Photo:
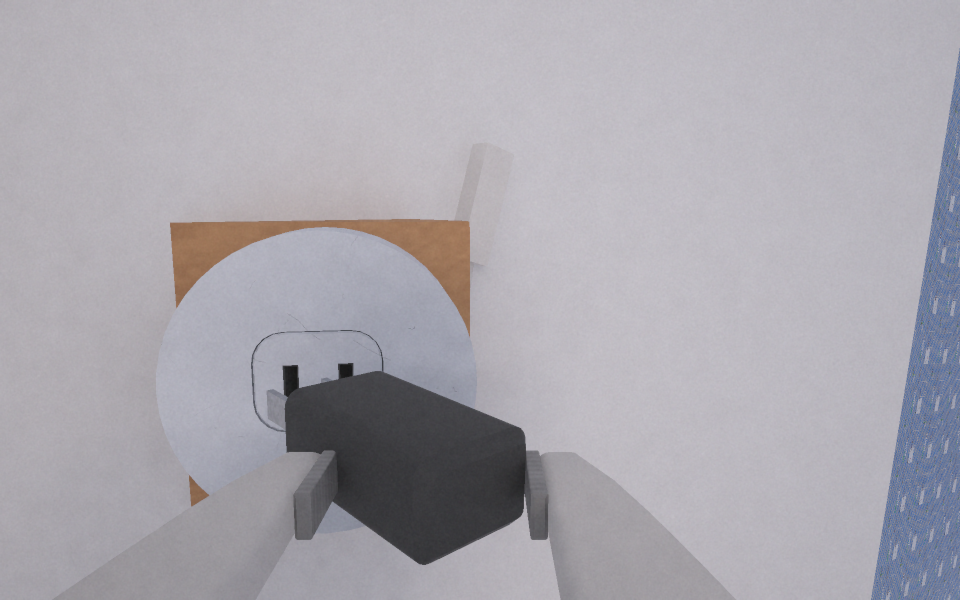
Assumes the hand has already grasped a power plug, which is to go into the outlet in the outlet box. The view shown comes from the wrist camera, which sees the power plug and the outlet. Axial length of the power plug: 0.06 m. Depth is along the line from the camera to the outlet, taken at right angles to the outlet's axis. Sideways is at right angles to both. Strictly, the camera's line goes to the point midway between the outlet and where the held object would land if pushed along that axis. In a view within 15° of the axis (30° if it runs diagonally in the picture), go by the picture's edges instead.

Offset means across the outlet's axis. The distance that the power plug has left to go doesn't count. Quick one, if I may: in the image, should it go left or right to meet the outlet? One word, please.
right
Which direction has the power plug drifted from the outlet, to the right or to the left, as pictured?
It has drifted to the left.
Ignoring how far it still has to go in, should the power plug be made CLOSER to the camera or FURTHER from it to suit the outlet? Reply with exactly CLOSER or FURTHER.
CLOSER
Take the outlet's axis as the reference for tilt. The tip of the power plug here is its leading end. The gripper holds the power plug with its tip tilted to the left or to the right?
The tip is tilted to the left.
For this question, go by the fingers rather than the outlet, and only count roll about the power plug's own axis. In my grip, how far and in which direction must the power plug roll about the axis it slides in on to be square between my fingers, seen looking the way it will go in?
2° counterclockwise
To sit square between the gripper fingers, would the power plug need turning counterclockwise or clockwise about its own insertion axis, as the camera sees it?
Counterclockwise
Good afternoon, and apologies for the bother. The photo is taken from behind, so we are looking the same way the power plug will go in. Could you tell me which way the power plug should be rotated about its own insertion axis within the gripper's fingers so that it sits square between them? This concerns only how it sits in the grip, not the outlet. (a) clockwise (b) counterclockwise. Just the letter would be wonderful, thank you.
b
